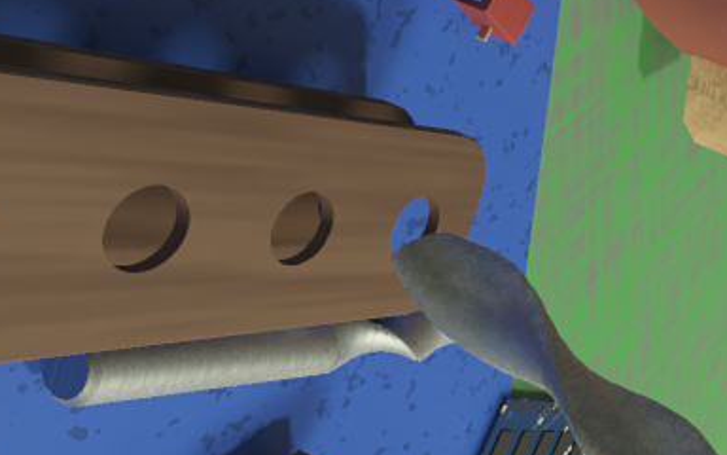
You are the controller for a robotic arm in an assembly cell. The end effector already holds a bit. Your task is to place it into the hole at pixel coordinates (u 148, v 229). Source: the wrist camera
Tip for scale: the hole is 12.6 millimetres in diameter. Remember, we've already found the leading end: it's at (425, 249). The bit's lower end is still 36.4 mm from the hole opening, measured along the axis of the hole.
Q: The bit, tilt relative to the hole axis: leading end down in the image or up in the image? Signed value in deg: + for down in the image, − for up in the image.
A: -16
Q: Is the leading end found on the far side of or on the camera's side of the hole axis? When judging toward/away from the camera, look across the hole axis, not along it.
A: far side
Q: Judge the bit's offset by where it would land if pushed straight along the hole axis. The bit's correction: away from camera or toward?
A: Toward the camera.
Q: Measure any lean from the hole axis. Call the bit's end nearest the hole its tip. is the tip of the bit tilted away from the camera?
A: no
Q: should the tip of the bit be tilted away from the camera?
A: yes
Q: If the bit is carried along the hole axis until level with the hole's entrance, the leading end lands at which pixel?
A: (215, 150)
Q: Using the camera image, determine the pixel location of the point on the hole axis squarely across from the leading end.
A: (362, 338)
